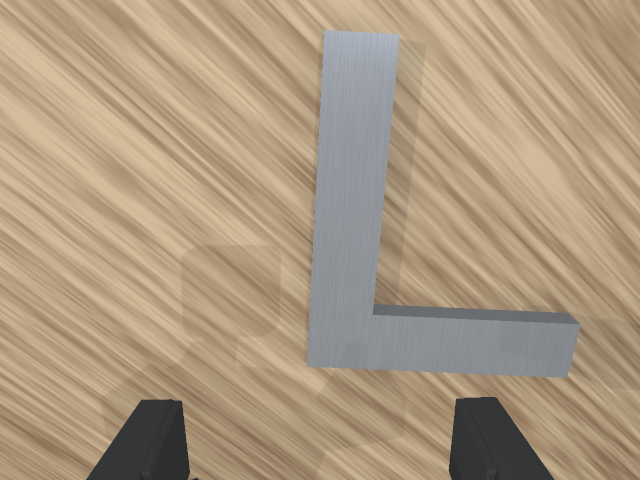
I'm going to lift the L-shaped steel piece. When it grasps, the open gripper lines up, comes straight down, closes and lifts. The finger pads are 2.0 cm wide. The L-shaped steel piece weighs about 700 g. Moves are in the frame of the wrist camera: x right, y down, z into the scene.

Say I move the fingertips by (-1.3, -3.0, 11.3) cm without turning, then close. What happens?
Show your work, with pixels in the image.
Open fingertips: (227, 272) and (356, 271)
Their height above the table: 0.6 cm
Way in: a finger hits the L-shaped steel piece at (358, 255).
Answer: A finger hits the L-shaped steel piece on the way in.
